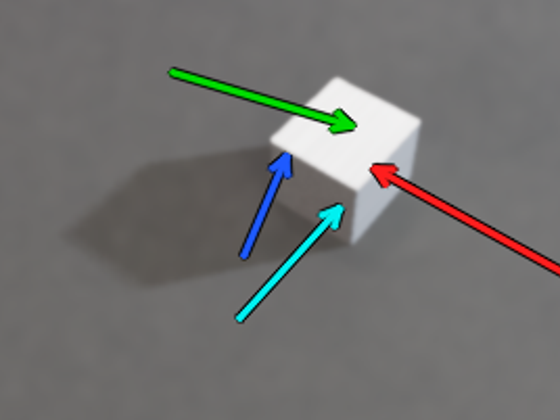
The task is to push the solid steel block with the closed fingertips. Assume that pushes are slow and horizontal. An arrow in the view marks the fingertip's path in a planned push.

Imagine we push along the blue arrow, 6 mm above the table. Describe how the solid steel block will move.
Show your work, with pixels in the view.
The push goes from (243, 255) to (286, 156).
In the view, it goes mostly up.
The center of mass is at (343, 160). Projected to the push's height, it's at (342, 170).
The push's line passes left of the center of mass.
Pushing up, left of the center of mass, turns it clockwise.
Answer: It slides, and turns clockwise by about 30° (seen from above).
